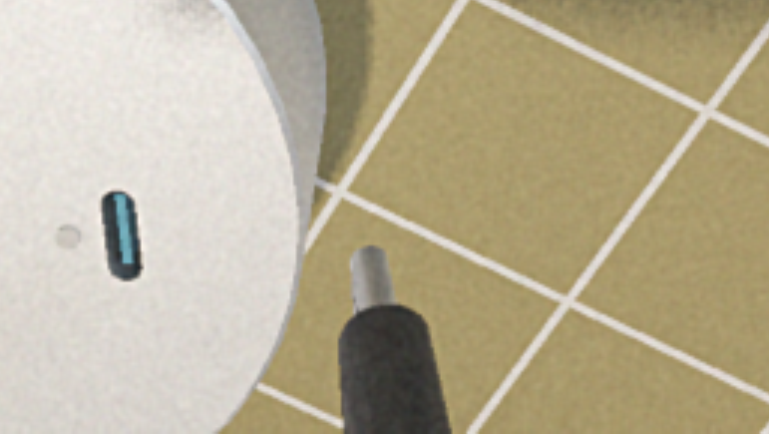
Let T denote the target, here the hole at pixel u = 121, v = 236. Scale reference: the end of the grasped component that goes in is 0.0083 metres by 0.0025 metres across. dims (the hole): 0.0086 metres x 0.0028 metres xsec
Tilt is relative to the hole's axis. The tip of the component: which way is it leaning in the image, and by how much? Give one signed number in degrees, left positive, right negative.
11.0°
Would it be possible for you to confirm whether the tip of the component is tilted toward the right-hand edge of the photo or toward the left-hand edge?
It is tilted toward the left-hand edge.
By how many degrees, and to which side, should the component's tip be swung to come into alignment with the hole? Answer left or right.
11.0 degrees, right
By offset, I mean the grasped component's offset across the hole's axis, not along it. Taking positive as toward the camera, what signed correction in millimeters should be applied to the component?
-10.9 mm
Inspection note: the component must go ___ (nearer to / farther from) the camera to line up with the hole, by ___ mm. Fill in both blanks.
Farther from, 10.9 mm
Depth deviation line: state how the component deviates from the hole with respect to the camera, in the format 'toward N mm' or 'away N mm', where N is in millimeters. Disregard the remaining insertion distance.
toward 10.9 mm
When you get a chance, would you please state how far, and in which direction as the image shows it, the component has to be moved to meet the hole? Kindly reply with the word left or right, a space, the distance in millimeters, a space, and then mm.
left 18.4 mm
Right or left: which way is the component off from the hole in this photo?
It's off to the right.
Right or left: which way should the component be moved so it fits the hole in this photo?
left
